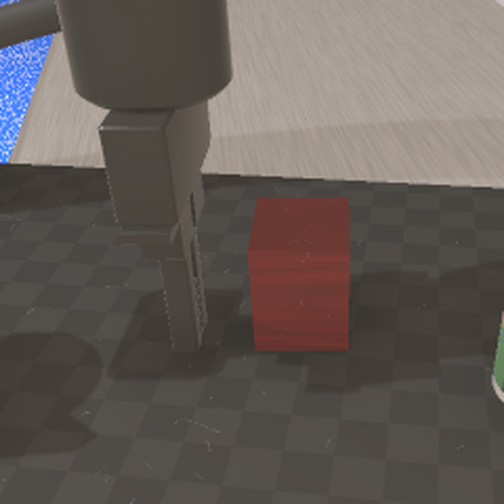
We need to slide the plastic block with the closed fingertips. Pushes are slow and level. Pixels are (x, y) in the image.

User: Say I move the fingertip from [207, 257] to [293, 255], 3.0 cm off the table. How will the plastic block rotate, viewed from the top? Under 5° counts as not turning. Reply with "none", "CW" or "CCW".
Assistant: CW

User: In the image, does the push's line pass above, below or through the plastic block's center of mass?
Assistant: Above it

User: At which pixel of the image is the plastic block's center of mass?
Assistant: [302, 273]

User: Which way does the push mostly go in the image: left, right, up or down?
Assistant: right
